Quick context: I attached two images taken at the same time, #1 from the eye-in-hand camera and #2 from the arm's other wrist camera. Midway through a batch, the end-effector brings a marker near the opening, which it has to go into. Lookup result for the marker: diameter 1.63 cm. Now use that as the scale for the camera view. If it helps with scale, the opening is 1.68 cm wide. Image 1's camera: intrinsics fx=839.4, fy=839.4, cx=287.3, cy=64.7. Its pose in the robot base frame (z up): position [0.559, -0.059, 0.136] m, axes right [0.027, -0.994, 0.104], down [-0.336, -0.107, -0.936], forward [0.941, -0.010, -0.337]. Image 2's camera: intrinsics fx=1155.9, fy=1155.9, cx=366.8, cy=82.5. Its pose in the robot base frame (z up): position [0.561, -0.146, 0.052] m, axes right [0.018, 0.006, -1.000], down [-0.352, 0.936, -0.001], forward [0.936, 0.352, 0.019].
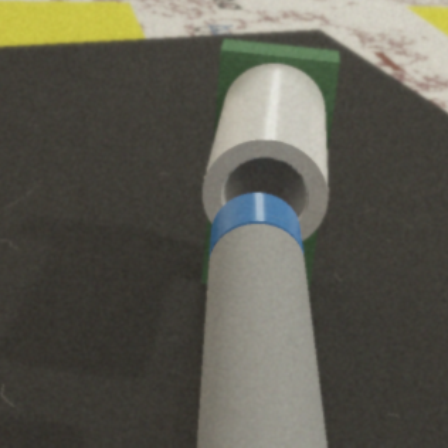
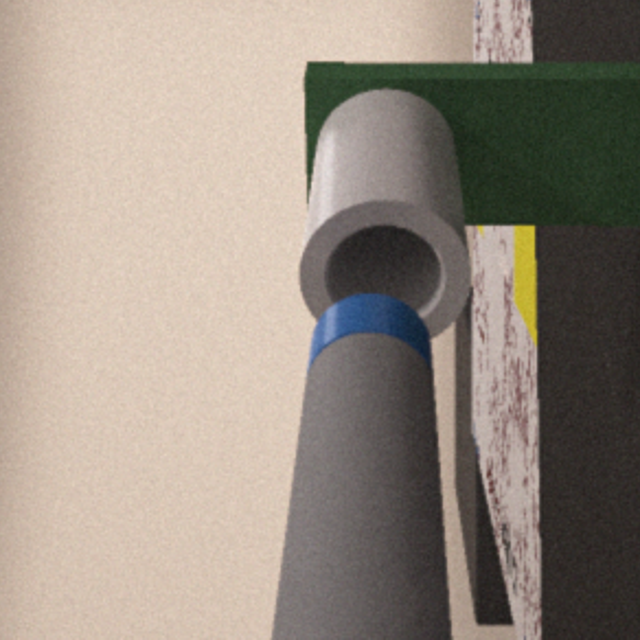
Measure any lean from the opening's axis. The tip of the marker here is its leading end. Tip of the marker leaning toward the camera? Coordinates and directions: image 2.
No
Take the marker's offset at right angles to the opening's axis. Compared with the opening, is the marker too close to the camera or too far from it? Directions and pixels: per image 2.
Too far
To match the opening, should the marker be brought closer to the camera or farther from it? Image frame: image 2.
Closer
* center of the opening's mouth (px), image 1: (265, 196)
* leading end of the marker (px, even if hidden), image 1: (255, 229)
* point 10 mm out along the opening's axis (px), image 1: (262, 221)
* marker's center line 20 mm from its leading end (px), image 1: (257, 294)
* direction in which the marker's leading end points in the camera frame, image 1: [-0.05, -0.34, 0.94]
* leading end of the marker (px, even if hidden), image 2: (371, 344)
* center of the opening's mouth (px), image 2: (385, 277)
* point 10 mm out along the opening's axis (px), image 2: (384, 314)
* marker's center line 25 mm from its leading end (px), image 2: (367, 453)
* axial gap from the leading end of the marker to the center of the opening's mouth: 16.0 mm
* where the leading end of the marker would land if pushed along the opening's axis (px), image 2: (372, 283)
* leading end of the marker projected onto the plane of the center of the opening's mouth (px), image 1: (260, 188)
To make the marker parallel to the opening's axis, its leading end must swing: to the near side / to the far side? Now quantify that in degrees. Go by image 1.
0 degrees
